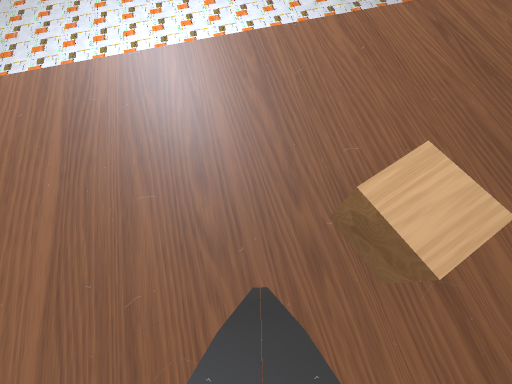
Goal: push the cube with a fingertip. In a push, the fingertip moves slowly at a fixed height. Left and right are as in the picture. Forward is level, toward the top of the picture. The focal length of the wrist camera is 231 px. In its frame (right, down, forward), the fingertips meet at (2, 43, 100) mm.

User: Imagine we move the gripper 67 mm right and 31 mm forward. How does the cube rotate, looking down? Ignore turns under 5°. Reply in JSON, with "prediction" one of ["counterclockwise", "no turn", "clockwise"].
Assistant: {"prediction": "no turn"}

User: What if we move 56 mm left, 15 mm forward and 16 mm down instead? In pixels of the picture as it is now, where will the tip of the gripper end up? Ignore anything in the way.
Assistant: (152, 260)

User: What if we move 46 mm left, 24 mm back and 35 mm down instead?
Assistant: (175, 338)

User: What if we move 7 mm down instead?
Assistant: (260, 290)

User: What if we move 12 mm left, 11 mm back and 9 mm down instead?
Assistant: (233, 316)

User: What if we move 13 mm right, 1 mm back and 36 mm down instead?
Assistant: (282, 292)
